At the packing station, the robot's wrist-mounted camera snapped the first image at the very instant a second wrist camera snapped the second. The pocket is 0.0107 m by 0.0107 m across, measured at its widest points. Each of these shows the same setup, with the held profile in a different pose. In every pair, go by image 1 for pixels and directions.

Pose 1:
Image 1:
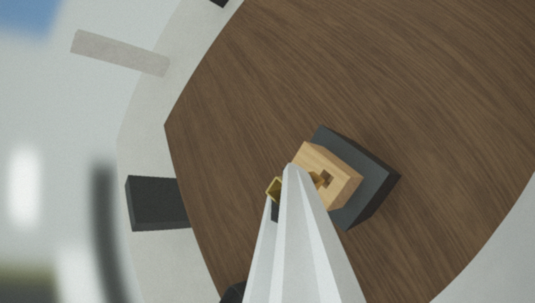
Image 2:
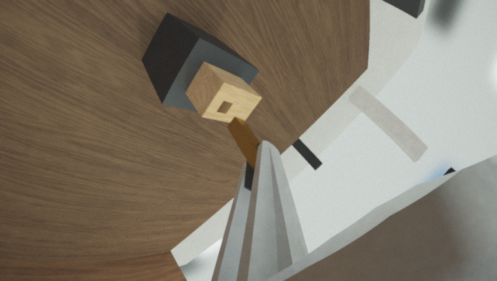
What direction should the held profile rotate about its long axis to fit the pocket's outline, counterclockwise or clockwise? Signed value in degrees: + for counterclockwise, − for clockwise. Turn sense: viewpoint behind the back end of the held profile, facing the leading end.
1
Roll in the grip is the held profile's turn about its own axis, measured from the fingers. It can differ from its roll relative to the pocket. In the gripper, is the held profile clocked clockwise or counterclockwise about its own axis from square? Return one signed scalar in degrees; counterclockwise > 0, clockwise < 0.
-1
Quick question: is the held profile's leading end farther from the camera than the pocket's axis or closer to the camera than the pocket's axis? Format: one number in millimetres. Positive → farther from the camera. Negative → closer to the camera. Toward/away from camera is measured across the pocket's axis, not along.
-2.7
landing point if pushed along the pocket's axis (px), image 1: [328, 181]
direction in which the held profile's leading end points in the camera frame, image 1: [0.53, 0.03, 0.85]

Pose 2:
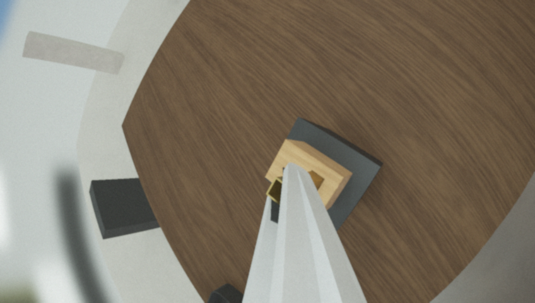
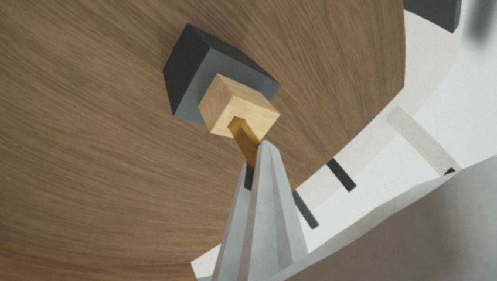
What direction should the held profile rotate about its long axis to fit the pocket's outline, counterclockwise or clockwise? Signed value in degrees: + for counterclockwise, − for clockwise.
0
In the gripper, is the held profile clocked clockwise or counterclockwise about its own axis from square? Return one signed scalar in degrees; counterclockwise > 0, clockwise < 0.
3
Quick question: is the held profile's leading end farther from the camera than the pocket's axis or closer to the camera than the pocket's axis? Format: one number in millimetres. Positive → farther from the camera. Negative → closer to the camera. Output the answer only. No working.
0.1
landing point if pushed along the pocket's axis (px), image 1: [313, 181]
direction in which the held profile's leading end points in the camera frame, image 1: [0.51, 0.02, 0.86]

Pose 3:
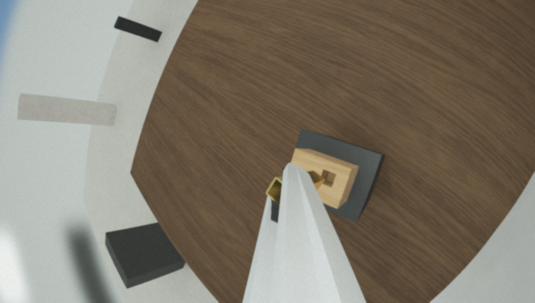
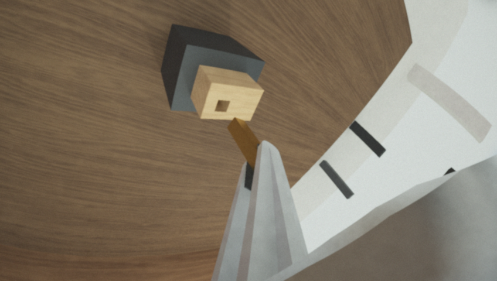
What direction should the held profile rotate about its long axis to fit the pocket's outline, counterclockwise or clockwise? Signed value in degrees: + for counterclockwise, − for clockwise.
16
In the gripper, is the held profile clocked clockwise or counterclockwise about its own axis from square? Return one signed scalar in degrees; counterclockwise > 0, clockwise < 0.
0
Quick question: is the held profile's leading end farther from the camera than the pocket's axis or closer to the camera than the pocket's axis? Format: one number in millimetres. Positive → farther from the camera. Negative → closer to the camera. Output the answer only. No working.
1.1
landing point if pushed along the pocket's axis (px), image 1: [325, 177]
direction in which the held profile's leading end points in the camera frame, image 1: [0.53, 0.01, 0.85]
